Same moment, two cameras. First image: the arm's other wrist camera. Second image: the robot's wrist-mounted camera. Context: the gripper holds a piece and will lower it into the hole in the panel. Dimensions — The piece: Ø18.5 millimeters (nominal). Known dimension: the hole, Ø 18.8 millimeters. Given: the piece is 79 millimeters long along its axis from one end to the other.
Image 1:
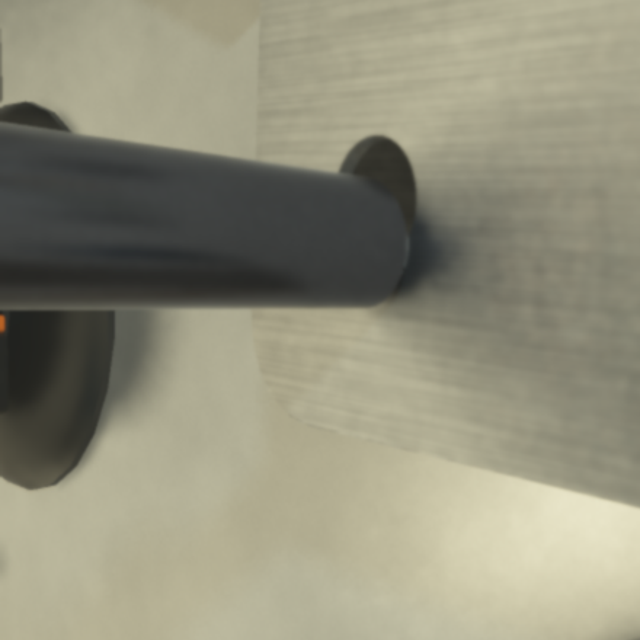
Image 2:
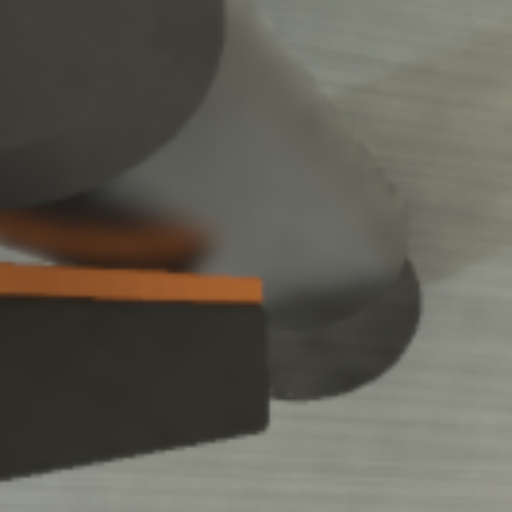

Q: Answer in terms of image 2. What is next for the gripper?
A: Move the piece 1 mm to the right and 6 mm toward the bottom of the picture. Then guide it straight in.
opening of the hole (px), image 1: (373, 201)
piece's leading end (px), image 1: (374, 243)
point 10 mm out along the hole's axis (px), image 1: (309, 190)
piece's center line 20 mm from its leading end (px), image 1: (238, 234)
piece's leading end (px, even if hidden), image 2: (288, 231)
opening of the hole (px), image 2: (297, 299)
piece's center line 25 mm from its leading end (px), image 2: (226, 188)
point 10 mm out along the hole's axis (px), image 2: (279, 293)
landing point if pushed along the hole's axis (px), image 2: (289, 232)
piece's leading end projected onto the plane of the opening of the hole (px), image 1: (376, 244)
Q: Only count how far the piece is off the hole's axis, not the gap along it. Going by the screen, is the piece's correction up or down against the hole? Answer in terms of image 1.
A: The correction is up on the screen.
